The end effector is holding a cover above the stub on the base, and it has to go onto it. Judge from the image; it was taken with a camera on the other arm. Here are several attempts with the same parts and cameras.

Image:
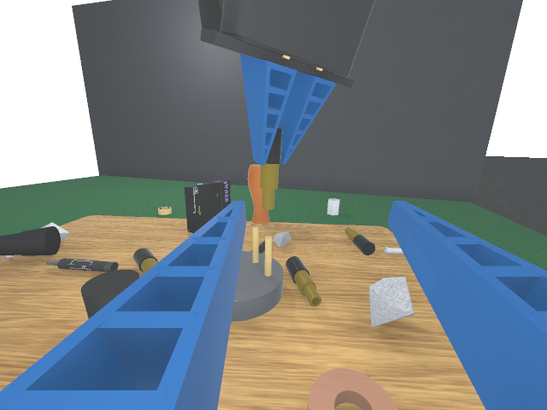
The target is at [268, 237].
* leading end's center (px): [267, 208]
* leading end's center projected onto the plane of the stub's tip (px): [267, 238]

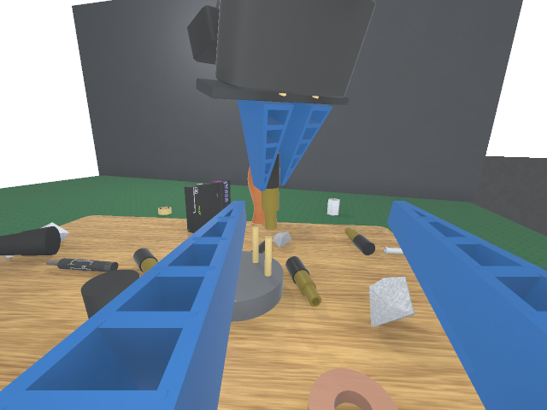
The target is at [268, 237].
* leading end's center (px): [270, 227]
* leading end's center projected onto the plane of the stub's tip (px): [270, 236]

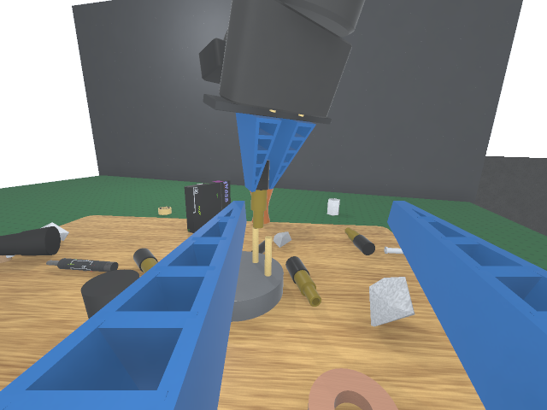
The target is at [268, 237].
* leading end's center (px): [258, 226]
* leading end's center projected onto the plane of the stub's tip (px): [258, 227]

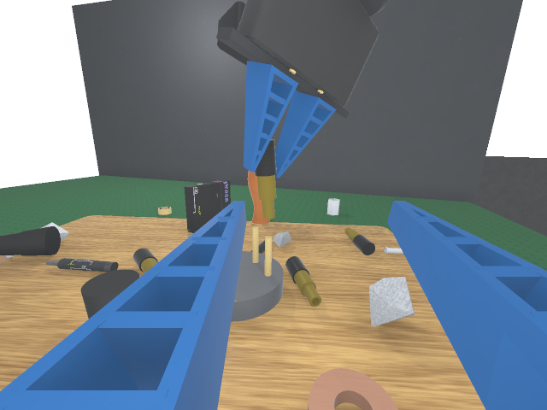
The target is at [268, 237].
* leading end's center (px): [269, 217]
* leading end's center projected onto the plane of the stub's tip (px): [268, 236]

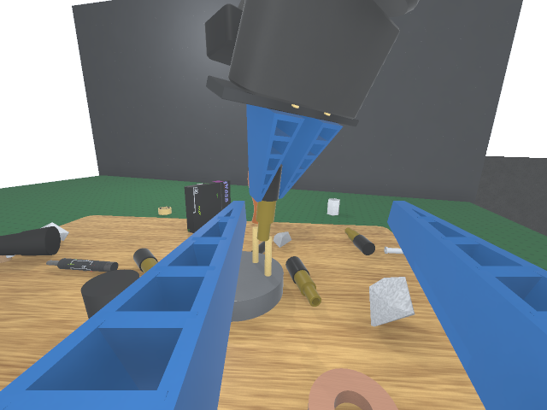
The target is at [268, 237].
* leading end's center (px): [263, 238]
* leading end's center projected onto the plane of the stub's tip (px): [263, 240]

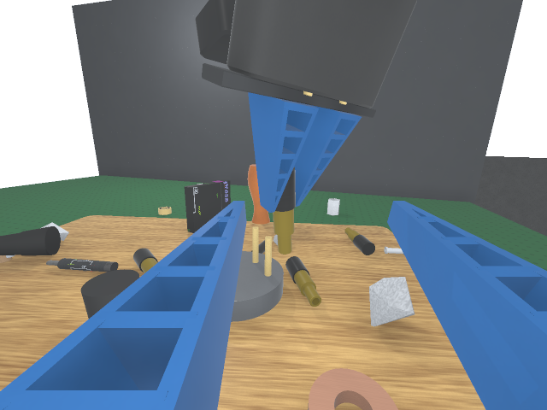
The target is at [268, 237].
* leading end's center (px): [285, 250]
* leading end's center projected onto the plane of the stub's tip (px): [285, 251]

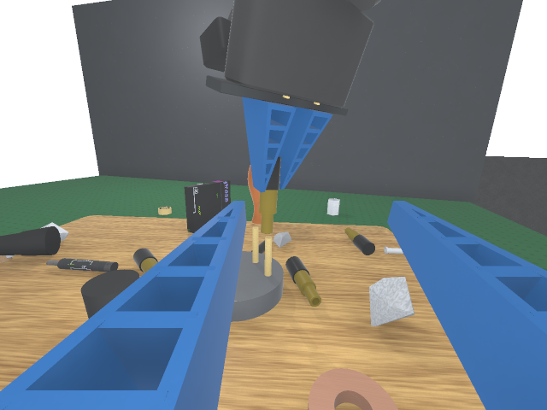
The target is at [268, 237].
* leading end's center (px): [266, 232]
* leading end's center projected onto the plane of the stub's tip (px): [266, 238]

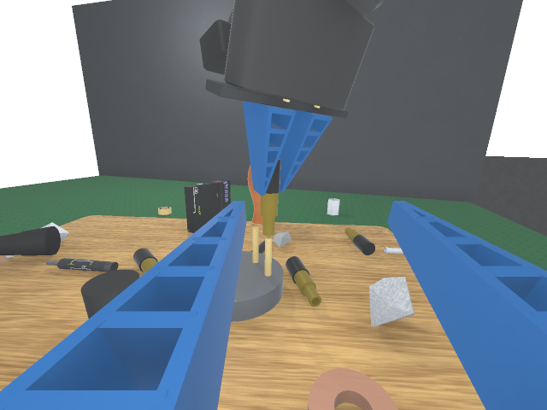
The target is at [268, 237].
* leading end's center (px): [268, 233]
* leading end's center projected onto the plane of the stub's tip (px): [268, 237]
